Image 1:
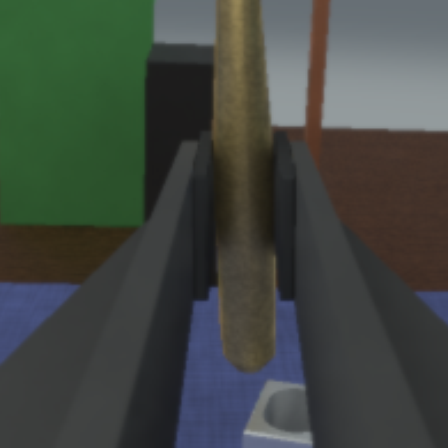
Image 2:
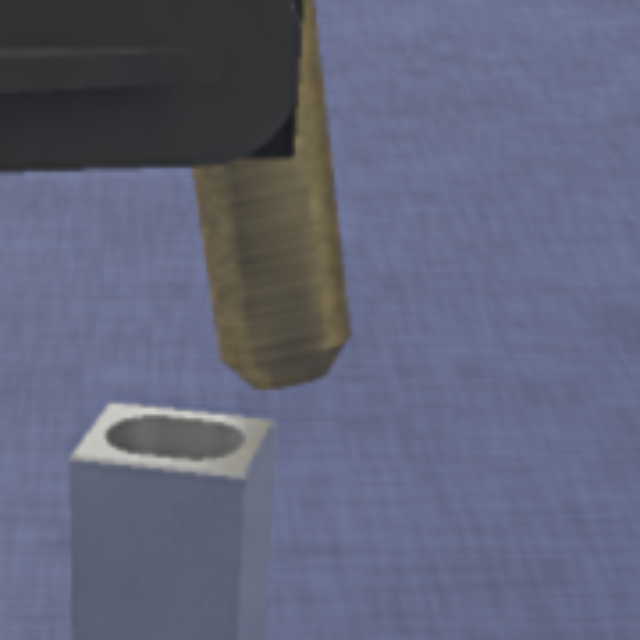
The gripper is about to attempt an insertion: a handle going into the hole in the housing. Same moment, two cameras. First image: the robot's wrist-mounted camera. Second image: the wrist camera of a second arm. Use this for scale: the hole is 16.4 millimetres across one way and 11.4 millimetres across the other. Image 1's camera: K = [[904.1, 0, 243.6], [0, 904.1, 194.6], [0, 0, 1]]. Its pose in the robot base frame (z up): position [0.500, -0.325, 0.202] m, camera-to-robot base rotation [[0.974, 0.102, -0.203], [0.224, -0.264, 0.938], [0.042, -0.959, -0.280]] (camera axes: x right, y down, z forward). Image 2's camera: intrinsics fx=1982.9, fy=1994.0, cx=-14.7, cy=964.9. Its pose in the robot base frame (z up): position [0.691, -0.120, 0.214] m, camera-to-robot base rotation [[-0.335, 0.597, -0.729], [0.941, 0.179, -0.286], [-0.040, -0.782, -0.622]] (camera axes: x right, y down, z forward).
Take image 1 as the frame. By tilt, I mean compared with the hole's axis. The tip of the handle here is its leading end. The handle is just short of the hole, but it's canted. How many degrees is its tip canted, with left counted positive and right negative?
-3°

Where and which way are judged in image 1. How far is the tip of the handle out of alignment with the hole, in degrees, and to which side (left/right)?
3 degrees, right

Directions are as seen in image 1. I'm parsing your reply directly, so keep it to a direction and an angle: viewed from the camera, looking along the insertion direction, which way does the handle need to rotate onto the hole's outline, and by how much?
clockwise 20°
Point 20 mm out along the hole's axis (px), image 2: (177, 263)
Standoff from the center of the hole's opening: 3 mm
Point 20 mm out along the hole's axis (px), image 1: (302, 310)
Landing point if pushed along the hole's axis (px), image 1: (247, 374)
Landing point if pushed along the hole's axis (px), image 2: (287, 406)
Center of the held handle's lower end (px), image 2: (289, 378)

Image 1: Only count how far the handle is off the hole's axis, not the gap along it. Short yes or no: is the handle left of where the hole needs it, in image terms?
Yes
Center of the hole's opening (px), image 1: (296, 409)
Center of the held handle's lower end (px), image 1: (248, 358)

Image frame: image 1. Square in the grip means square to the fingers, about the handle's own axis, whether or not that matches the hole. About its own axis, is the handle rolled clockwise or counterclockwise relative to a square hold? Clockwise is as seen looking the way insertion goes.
Counterclockwise

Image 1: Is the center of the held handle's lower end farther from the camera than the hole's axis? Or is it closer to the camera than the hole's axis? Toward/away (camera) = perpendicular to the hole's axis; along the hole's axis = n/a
Farther

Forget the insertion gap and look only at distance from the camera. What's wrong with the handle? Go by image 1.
Too far from the camera.

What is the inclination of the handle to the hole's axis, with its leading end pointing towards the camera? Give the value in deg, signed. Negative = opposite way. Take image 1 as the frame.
-10

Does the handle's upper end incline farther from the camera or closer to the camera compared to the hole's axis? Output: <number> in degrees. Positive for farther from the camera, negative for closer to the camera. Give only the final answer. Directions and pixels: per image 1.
-10
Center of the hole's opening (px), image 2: (174, 437)
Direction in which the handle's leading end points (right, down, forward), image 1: [0.02, 0.89, 0.45]
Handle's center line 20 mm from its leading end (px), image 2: (266, 203)
